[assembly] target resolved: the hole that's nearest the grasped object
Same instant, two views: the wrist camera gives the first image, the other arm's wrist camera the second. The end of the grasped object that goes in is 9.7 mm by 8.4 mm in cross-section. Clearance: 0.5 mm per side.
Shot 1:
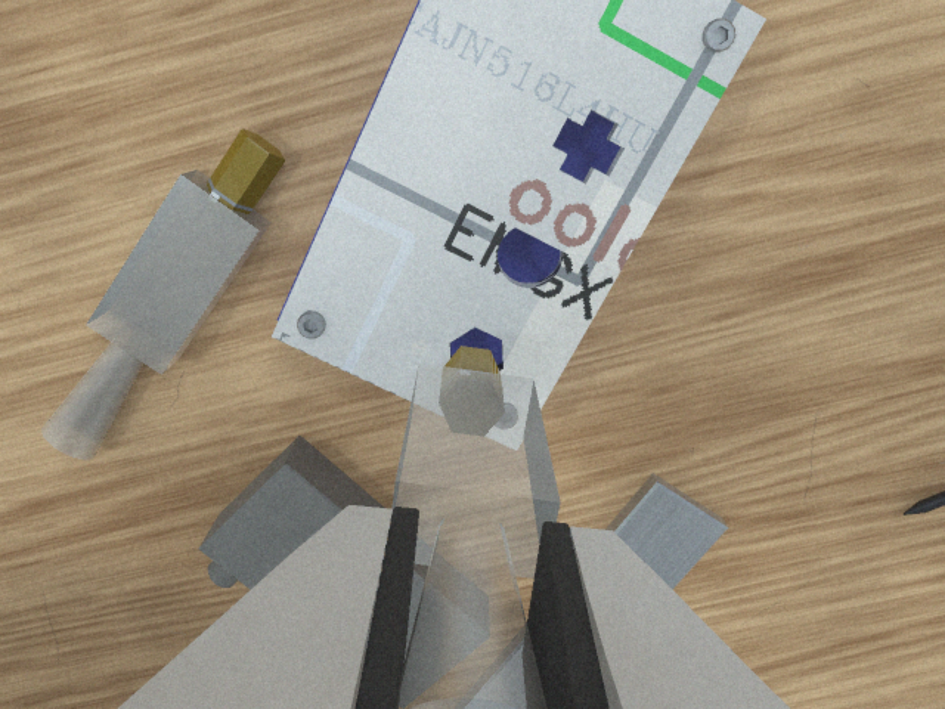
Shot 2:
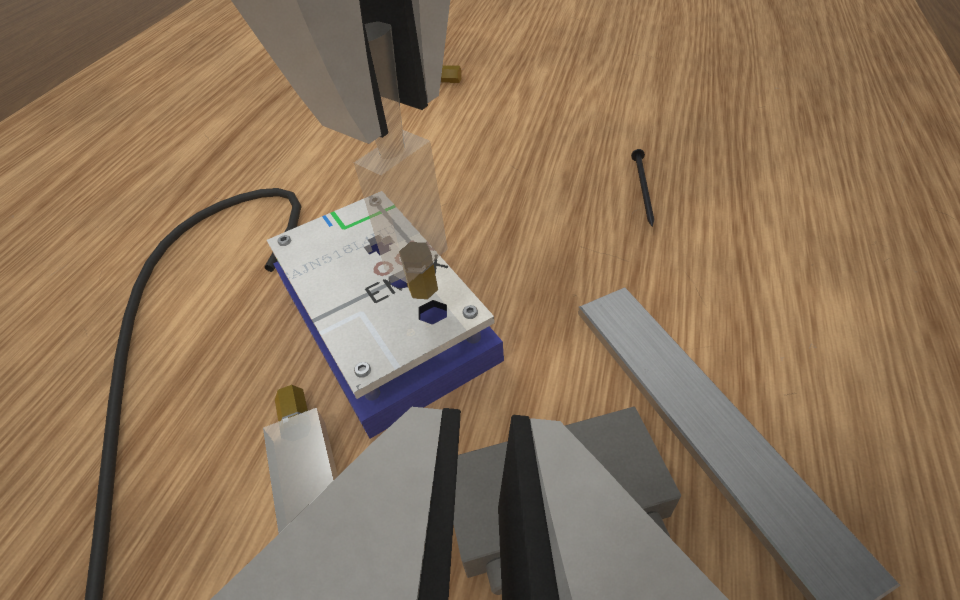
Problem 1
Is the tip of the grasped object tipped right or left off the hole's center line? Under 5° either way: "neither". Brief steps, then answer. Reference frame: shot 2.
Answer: Tip at [423, 289]
50 mm back along its center line: [392, 150]
If it were straight, that would be at [392, 150]
The difference has a component of 0.0 px left
At about 4.13 px/mm, that's 0.0 / 4.13 = 0.0 mm
Its rear end leans asin(0.0 / 50) = 0° that way
Answer: neither
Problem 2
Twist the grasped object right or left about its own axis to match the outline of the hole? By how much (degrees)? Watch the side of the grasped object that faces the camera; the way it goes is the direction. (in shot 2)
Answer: left, 19°
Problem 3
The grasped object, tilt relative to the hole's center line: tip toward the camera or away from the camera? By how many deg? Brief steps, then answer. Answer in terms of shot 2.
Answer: Tip at [423, 289]
50 mm back along its center line: [392, 150]
If it were straight, that would be at [392, 150]
The difference has a component of 0.0 px toward the camera
At about 2.25 px/mm, that's 0.0 / 2.25 = 0.0 mm
Its rear end leans asin(0.0 / 50) = 0° that way
Answer: 0°
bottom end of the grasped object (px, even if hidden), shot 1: [472, 371]
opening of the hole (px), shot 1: [476, 355]
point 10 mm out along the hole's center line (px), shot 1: [477, 375]
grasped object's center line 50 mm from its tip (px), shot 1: [471, 533]
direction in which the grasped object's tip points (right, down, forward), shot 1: [0.00, -0.32, 0.95]
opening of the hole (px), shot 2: [432, 311]
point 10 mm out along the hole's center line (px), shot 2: [428, 291]
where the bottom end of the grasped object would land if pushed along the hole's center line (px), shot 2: [428, 312]
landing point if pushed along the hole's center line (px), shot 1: [472, 349]
